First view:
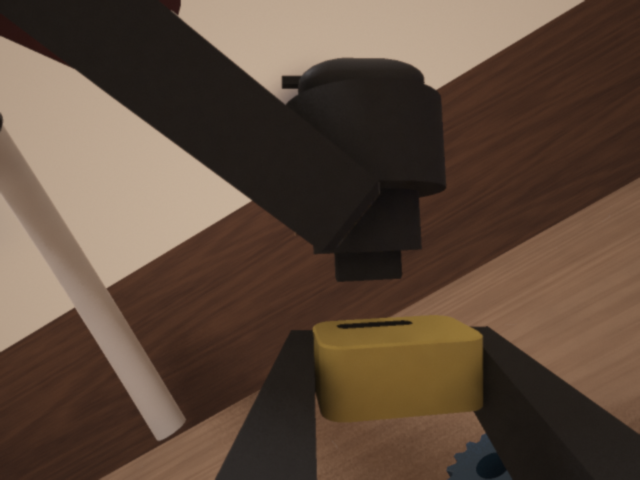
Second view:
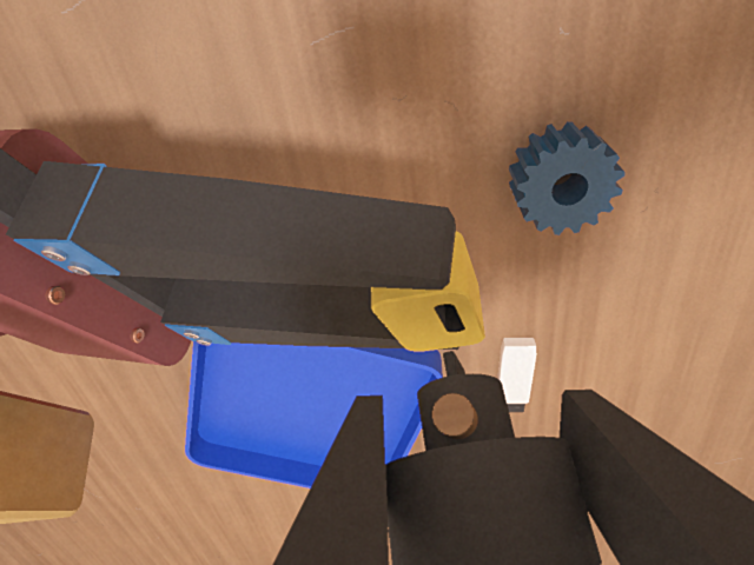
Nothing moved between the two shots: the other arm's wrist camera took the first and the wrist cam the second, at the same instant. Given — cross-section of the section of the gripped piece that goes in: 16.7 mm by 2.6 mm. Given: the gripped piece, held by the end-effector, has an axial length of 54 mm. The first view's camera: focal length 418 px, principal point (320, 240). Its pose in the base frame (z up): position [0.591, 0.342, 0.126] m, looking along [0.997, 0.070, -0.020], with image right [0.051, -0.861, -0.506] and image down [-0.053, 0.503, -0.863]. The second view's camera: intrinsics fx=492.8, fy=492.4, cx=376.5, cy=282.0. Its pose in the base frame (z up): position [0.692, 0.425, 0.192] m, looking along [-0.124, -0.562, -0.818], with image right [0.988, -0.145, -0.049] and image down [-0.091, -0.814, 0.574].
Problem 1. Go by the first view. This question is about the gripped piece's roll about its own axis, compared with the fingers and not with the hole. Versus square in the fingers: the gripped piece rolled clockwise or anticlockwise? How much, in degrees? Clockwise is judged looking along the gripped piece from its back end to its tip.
17° anticlockwise
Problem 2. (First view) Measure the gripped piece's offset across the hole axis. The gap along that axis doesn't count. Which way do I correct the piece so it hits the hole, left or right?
right
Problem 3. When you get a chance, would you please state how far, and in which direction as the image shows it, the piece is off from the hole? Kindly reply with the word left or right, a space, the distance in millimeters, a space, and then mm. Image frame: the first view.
left 1.1 mm
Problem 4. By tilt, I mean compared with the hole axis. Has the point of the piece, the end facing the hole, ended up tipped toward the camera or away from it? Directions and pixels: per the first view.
Toward the camera
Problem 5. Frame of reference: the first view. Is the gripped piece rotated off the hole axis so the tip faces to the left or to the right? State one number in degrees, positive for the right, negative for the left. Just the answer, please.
1
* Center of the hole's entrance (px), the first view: (374, 324)
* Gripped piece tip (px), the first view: (369, 280)
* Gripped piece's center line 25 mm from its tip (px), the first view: (364, 179)
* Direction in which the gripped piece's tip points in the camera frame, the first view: [0.04, 1.00, -0.04]
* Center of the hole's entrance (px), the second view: (450, 319)
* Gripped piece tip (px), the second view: (454, 361)
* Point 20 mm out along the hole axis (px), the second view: (458, 401)
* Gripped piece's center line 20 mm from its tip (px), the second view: (471, 451)
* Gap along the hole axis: 11.1 mm
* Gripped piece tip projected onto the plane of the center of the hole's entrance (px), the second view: (449, 317)
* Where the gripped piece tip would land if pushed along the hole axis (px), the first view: (370, 324)
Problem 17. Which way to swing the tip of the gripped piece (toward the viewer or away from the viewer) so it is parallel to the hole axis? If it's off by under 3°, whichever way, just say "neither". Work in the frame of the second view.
neither
